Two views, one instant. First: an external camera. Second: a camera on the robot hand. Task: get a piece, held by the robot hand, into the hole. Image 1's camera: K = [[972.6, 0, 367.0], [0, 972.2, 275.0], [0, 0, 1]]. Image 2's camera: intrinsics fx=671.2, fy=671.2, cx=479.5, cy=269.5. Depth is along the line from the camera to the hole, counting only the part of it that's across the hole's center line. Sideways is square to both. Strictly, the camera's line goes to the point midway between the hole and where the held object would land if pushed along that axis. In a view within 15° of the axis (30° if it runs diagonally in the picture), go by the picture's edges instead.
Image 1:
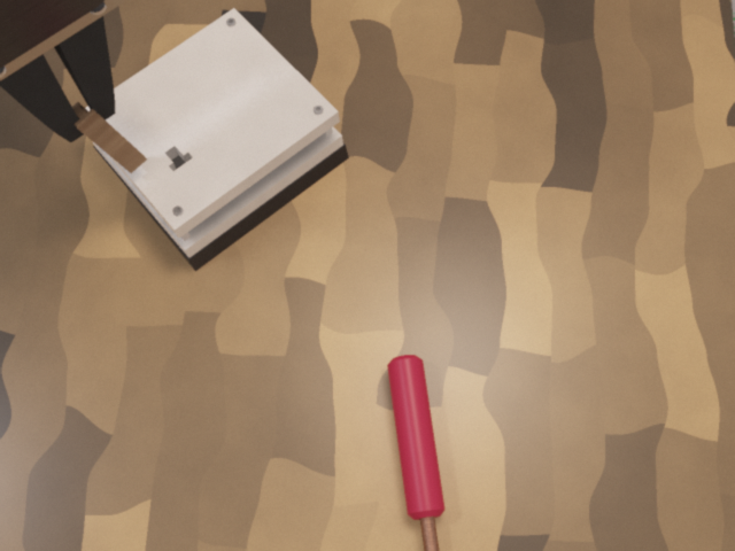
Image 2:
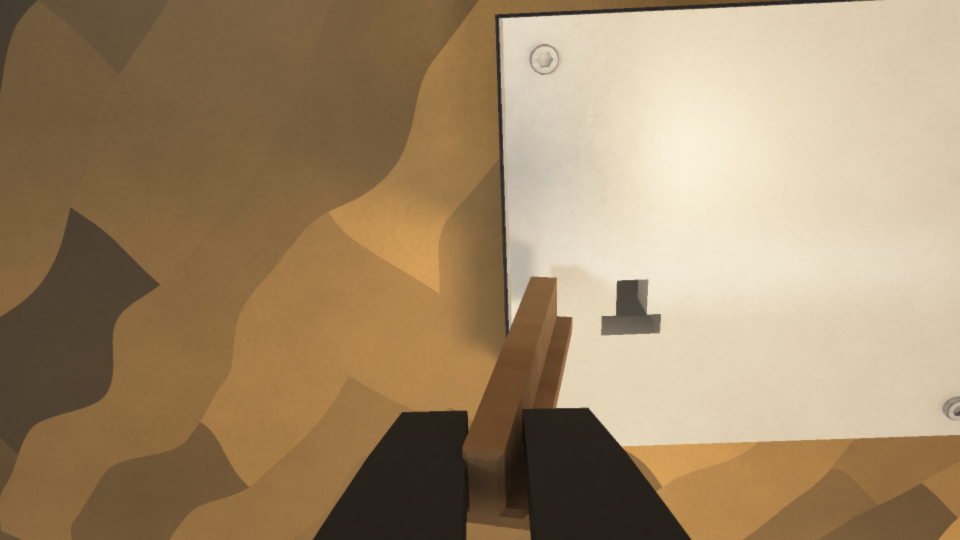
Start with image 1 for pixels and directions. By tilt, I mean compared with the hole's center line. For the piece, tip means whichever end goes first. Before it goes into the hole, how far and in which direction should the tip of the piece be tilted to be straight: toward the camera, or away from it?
3° toward the camera
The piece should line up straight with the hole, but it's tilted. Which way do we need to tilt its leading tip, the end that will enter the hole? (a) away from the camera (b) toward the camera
b
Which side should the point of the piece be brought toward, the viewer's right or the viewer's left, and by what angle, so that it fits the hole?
The viewer's left, 12°
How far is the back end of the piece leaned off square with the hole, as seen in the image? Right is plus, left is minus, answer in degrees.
-12°
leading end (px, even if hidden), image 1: [134, 160]
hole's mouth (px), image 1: [176, 156]
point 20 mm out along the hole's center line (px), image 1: [163, 127]
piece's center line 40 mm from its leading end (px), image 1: [81, 114]
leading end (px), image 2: [544, 301]
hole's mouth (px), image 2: [631, 307]
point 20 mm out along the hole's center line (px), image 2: [663, 370]
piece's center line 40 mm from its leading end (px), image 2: [487, 480]
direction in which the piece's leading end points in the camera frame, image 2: [0.22, -0.36, 0.91]
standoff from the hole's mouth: 7.3 mm
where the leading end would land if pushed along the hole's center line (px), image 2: [540, 283]
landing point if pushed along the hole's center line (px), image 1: [139, 170]
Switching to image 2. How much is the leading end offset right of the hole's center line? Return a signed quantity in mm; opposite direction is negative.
-11.9
